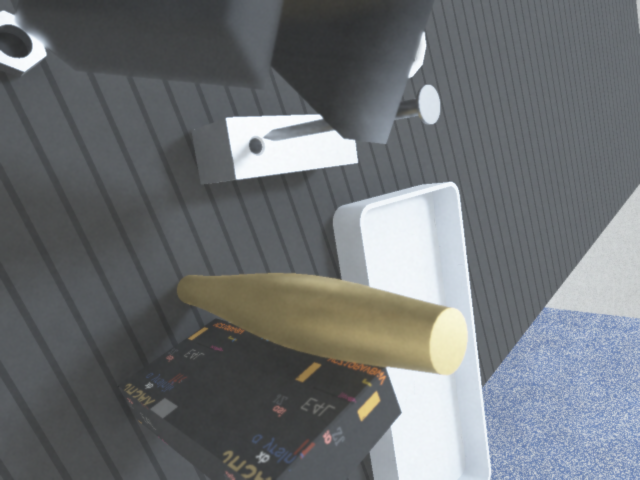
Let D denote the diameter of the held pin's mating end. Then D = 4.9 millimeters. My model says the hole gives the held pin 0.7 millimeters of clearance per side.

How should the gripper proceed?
Swing the held pin's back end 2° toward the top of the picture, pivoting on its tip. Move the held pin 0.003 m toward the bottom of the picture and 0.002 m toward the viewer. Then guide it straight in.
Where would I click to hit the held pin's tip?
(263, 137)
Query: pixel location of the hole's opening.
(256, 145)
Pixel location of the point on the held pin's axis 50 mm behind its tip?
(358, 118)
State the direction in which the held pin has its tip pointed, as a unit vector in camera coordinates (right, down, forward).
[-0.70, -0.04, 0.71]
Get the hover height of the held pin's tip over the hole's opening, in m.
0.002 m
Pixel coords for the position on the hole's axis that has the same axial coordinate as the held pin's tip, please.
(260, 145)
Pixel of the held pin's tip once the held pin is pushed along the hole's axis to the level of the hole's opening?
(260, 138)
